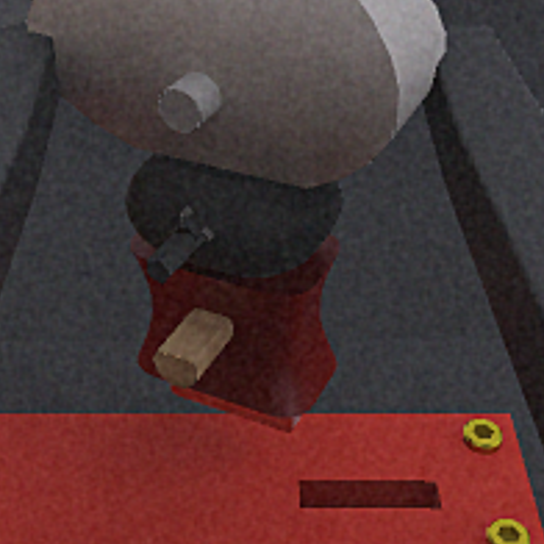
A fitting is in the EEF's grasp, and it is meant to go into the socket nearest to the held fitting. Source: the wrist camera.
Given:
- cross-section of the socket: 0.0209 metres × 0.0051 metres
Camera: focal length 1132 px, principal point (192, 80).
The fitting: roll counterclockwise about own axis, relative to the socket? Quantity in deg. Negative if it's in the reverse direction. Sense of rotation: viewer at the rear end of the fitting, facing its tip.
-26
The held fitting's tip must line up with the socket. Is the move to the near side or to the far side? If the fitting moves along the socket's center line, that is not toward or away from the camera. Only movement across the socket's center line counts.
Near side
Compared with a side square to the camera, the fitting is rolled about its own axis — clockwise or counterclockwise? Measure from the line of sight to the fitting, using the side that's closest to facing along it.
Clockwise
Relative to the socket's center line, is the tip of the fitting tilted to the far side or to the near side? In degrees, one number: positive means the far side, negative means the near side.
-5
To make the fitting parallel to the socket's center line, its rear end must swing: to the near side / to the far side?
Near side
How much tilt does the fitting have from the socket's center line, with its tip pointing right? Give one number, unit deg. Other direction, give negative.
+1
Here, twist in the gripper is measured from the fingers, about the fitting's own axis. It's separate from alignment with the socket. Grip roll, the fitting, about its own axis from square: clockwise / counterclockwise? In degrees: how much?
Clockwise, 26°
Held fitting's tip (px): (237, 404)
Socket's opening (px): (369, 494)
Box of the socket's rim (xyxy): [298, 480, 442, 508]
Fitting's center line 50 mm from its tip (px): (231, 114)
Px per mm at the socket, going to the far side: 5.4
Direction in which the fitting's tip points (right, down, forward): [0.03, 0.91, 0.42]
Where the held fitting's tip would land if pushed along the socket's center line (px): (237, 447)
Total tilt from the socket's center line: 5°
